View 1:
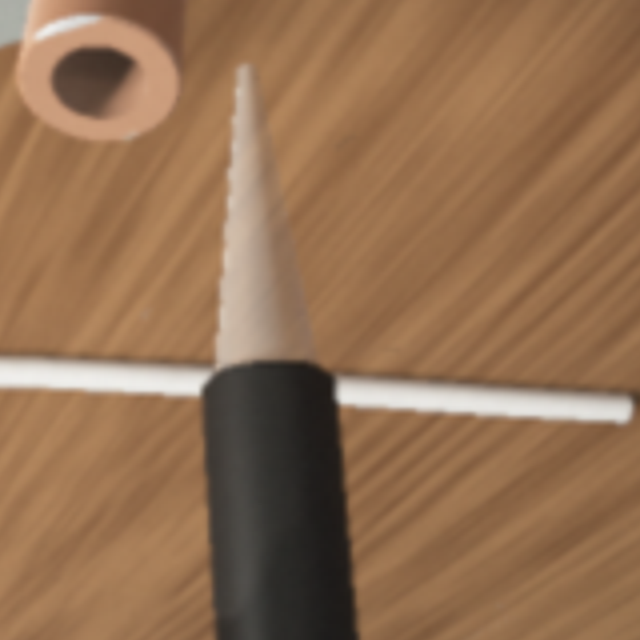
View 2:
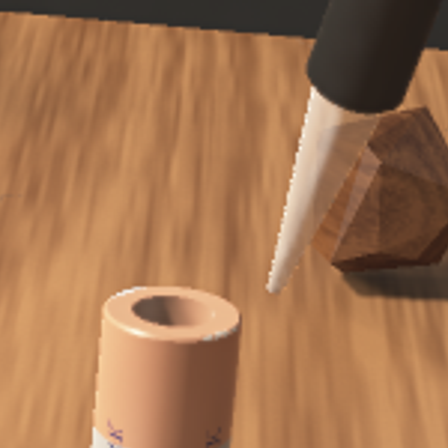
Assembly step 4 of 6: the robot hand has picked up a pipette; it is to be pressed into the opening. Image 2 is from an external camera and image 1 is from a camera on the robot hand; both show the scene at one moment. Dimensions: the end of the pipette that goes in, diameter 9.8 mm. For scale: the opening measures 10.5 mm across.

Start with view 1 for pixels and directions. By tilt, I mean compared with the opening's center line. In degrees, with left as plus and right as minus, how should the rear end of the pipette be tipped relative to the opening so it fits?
+5°

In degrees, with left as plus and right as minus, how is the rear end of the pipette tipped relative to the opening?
-5°

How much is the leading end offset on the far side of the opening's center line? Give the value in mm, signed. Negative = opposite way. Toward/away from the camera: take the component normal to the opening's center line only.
-3.8

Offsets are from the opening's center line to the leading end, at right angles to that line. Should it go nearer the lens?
No

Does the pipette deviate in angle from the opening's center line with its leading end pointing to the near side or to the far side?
Near side
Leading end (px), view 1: [247, 68]
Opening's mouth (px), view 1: [99, 83]
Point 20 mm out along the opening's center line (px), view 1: [81, 222]
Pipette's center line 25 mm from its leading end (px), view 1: [262, 296]
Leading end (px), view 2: [274, 289]
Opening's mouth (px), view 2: [173, 311]
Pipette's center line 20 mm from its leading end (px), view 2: [321, 169]
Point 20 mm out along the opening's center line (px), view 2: [186, 161]
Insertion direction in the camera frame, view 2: [-0.09, 0.96, 0.25]
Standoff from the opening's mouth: 0.5 mm
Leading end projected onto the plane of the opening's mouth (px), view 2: [274, 292]
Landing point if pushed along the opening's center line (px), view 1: [247, 65]
